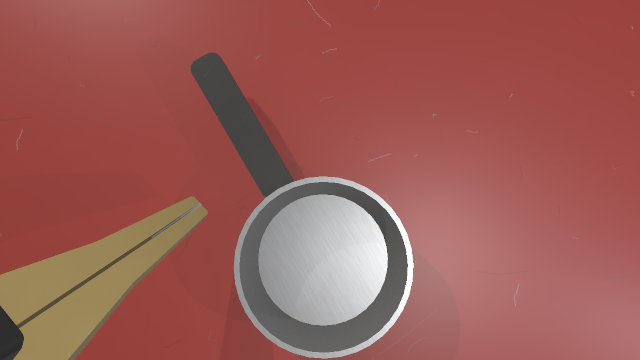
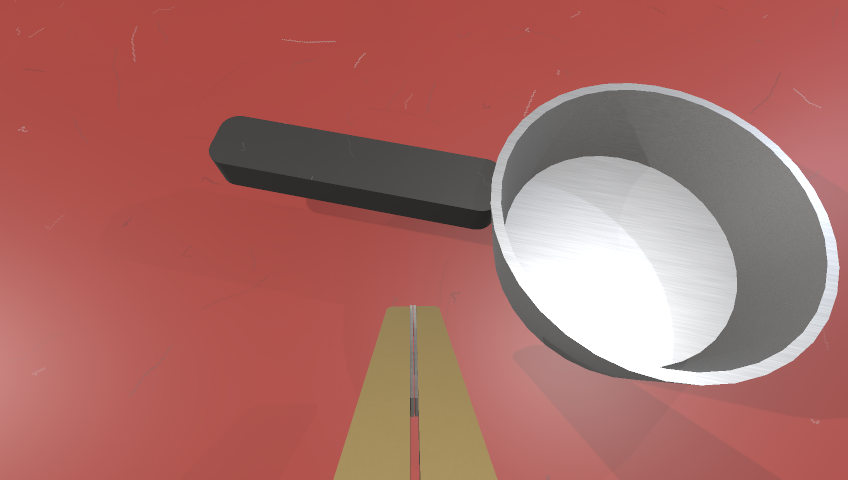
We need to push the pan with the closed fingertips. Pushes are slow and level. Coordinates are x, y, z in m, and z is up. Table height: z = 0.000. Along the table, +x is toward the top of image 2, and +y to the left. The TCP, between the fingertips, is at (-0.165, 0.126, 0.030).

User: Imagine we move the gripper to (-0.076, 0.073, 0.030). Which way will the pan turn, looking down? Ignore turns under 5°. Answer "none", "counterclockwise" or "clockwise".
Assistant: clockwise

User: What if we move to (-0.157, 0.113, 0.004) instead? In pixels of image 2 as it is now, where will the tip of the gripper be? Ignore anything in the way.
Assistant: (449, 312)

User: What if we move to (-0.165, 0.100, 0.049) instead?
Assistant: (508, 294)

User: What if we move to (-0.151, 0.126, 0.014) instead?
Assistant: (413, 286)

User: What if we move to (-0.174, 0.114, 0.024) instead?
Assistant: (453, 345)
